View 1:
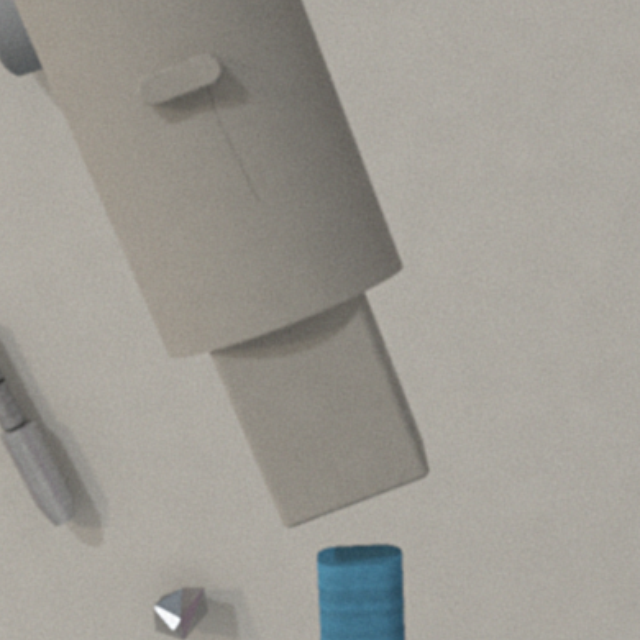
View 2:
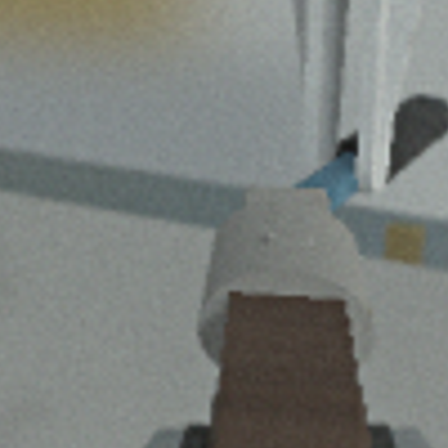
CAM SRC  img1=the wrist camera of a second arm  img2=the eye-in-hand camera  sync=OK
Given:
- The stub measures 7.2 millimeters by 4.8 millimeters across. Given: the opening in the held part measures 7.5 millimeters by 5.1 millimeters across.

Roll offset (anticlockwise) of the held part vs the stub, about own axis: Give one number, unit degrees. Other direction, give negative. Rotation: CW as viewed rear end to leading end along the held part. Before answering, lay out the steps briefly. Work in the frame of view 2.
Across its leading end, its midline runs from [243, 217] to [325, 222]
Matched to the stub, that would run from [243, 217] to [325, 222]
So it's rolled about 0°
Final answer: 0
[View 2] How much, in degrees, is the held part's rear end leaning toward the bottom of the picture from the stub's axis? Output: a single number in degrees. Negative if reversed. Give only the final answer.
+1
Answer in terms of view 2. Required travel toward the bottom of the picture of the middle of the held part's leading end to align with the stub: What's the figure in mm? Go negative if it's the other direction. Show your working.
Leading end at [284, 220], stub at [297, 210]
Gap along the axis ≈ 6.1 mm
Pushed straight on, it lands at [297, 210]
Its miss has a component of 0.4 px toward the bottom of the picture
Scale that way ≈ 6.59 px/mm
Offset = 0.4 / 6.59 = 0.1 mm
Final answer: -0.1
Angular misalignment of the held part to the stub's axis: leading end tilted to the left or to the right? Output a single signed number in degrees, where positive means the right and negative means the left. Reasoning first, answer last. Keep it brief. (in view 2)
Leading end at [284, 220]
50 mm back along its center line: [286, 344]
If it were straight, that would be at [139, 325]
The difference has a component of 138.6 px to the right
At about 8.49 px/mm, that's 138.6 / 8.49 = 16.3 mm
Its rear end leans asin(16.3 / 50) = 19° that way, so its leading end points to the left
Final answer: -19
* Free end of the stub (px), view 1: [359, 555]
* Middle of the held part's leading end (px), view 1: [357, 484]
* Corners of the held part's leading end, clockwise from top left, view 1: [289, 492], [423, 441], [431, 476], [284, 531]
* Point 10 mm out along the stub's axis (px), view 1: [355, 439]
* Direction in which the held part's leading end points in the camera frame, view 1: [0.35, 0.90, 0.25]
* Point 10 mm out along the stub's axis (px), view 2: [276, 225]
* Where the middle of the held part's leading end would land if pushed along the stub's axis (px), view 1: [359, 554]
